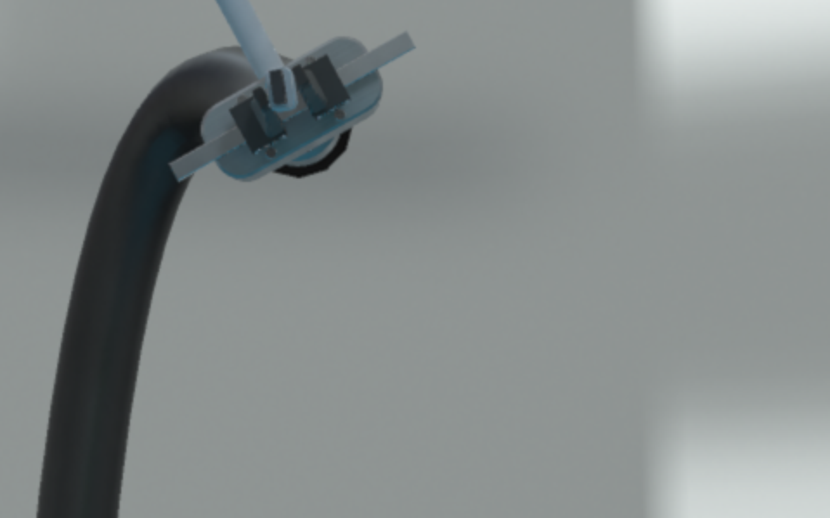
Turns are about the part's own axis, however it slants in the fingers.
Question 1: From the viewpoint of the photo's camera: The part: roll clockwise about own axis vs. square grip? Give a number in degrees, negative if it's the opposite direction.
19.7
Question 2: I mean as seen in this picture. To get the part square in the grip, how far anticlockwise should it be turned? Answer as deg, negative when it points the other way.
19.7
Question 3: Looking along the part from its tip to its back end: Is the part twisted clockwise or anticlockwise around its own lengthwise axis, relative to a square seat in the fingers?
Clockwise
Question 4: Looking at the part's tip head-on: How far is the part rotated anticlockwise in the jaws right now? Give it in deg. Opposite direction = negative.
-19.7
